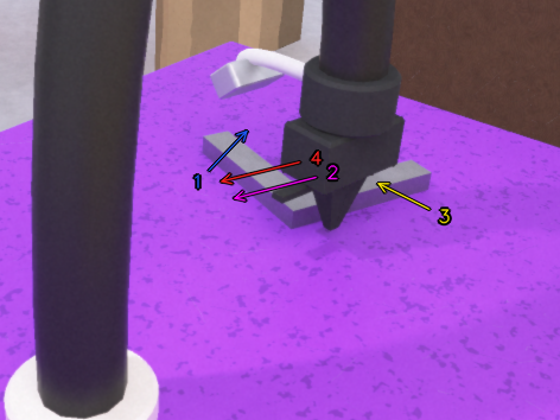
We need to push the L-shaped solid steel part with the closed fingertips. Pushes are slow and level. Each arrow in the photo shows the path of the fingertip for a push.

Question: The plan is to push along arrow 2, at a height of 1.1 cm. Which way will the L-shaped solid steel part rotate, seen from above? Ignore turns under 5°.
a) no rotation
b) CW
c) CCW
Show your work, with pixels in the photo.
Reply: The push goes from (316, 177) to (234, 198).
In the photo, it goes mostly left.
The center of mass is at (306, 182).
The push's line passes through the center of mass.
Pushing left, through the center of mass, slides it with almost no turn.
Answer: a
